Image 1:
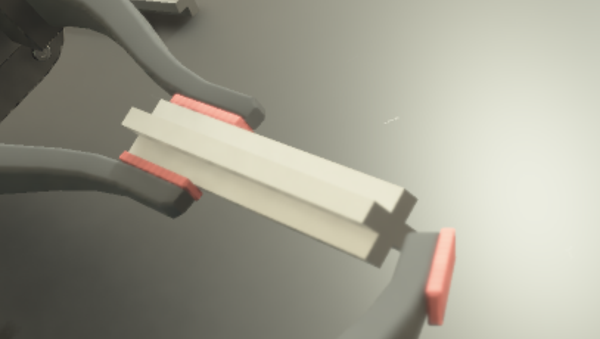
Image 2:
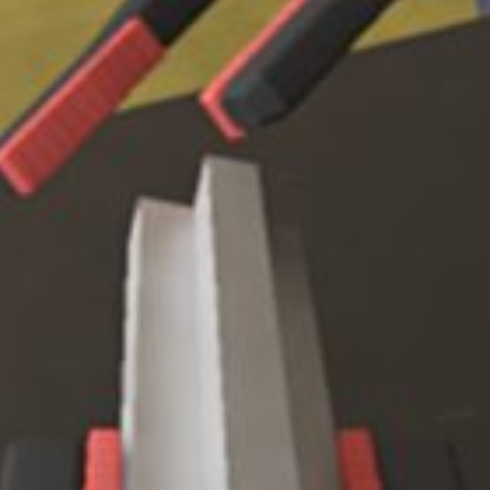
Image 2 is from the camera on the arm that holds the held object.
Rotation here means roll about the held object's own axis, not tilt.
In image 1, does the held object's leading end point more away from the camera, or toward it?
toward
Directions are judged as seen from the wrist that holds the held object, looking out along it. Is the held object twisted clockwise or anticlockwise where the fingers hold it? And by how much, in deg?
clockwise, 12 degrees
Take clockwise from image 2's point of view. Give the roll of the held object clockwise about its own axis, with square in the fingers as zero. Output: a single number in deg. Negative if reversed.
12
